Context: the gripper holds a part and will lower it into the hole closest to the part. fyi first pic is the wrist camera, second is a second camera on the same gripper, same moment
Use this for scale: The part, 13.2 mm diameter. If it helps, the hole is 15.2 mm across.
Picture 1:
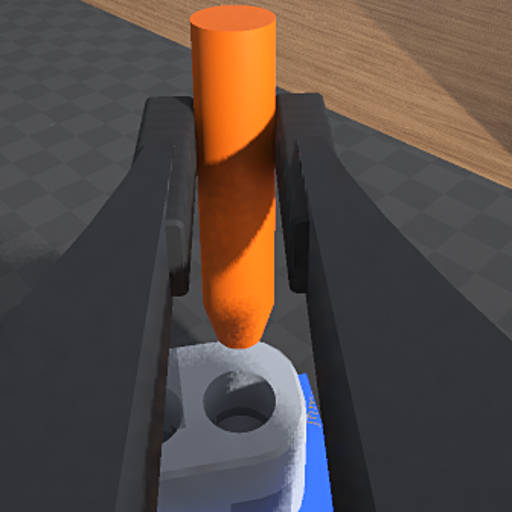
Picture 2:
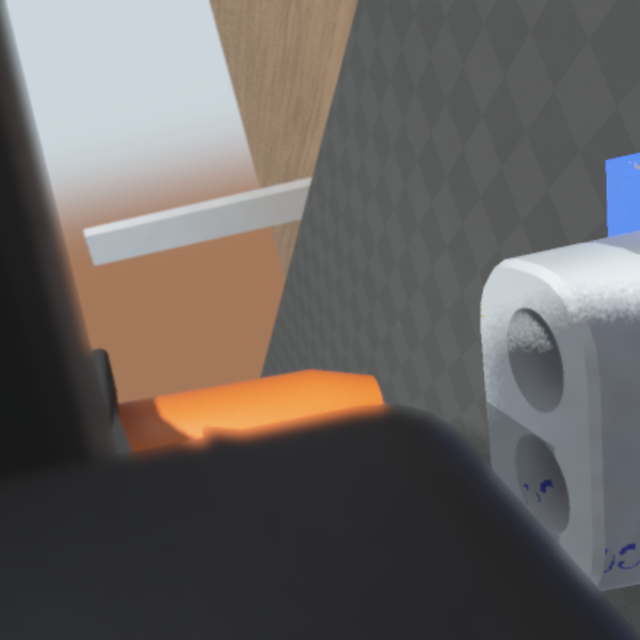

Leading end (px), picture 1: (239, 332)
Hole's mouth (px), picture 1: (239, 400)
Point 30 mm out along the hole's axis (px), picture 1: (236, 290)
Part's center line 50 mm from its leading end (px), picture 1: (234, 88)
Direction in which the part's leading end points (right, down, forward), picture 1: [0.02, 0.92, 0.39]
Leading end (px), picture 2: (376, 405)
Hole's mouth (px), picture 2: (533, 360)
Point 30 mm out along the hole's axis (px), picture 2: (321, 403)
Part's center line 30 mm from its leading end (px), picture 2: (163, 441)
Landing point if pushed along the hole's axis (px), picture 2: (549, 370)
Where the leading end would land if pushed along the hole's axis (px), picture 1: (241, 417)
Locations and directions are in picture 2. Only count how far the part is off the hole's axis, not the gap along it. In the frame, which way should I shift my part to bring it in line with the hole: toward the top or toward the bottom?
top
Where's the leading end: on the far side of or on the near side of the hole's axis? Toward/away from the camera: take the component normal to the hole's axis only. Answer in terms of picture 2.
Near side
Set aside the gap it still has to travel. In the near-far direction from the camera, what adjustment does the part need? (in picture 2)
Move it farther from the camera.
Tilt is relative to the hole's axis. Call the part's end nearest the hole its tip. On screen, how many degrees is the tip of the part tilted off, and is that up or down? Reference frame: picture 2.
2°, down
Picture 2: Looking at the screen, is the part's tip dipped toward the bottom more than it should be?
Yes
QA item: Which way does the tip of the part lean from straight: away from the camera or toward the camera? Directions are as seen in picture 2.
The tip leans 3° toward the camera.
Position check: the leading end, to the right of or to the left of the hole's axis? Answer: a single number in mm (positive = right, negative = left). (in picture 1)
0.3
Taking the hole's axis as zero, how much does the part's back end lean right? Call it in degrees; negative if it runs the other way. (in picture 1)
0
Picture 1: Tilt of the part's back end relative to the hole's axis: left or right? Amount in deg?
0°
